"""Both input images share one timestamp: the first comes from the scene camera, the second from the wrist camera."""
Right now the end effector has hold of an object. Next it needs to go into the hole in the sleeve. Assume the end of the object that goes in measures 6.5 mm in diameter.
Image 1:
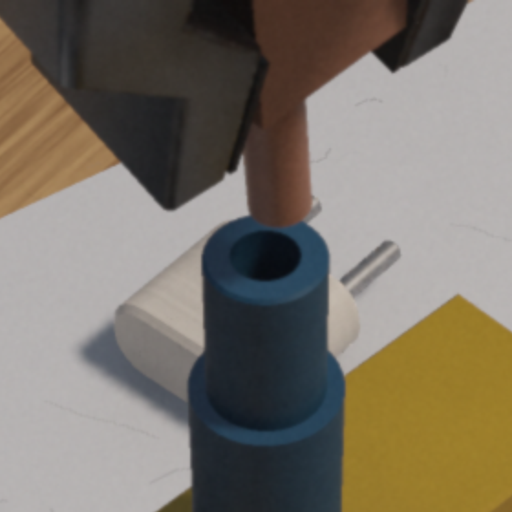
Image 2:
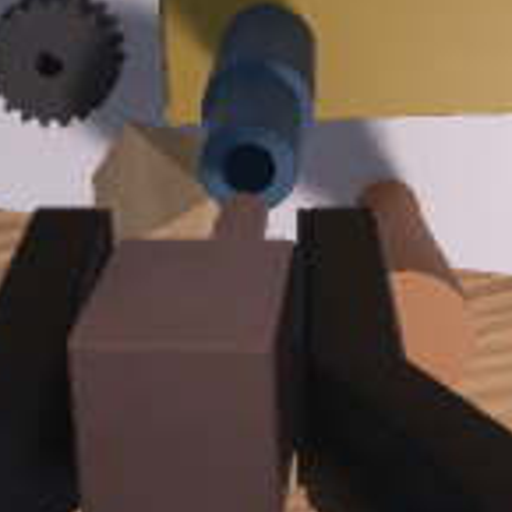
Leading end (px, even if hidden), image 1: (280, 208)
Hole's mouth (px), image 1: (265, 255)
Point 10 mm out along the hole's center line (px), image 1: (265, 185)
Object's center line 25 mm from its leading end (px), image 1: (266, 23)
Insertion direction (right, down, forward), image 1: [0.05, 0.63, 0.77]
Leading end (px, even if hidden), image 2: (244, 213)
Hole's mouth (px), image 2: (248, 169)
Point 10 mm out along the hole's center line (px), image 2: (243, 203)
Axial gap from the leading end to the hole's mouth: 8.3 mm
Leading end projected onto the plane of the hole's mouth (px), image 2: (248, 185)
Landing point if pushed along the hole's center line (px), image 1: (280, 267)

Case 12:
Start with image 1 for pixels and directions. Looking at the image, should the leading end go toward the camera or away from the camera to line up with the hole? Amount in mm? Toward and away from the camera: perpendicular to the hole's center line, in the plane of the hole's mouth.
Away, 1.7 mm

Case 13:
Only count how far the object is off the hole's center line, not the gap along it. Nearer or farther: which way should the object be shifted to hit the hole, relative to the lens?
Farther

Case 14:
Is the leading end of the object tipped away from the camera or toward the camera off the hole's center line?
Away

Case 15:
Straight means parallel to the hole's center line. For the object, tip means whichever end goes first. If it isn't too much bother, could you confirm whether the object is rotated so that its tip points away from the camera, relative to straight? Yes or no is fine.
Yes

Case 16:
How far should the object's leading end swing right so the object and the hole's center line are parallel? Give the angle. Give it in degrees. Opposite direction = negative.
-2.9

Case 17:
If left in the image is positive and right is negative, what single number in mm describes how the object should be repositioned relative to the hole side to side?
+1.5 mm

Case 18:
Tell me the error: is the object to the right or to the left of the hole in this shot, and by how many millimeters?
To the right, 1.5 millimeters
